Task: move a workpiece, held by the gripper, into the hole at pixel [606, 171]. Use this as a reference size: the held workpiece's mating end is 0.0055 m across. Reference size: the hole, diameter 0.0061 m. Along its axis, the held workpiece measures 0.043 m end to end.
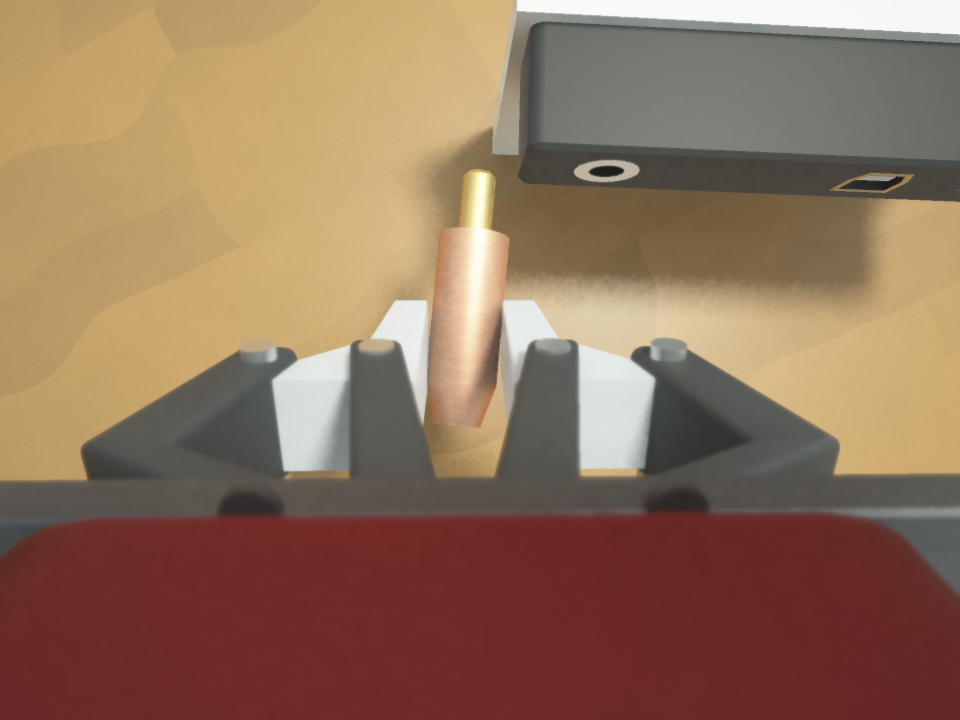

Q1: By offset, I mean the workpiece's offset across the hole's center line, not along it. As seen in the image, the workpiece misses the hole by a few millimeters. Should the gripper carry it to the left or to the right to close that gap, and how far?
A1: To the right, 21.6 mm

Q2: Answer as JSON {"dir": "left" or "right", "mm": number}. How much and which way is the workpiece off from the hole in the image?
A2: {"dir": "left", "mm": 21.6}

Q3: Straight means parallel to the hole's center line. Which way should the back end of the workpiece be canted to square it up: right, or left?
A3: It should be canted right.

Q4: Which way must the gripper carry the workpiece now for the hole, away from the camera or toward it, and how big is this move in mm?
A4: Away from the camera, 3.2 mm.

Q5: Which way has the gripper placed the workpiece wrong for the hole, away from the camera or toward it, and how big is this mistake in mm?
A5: Toward the camera, 3.2 mm.
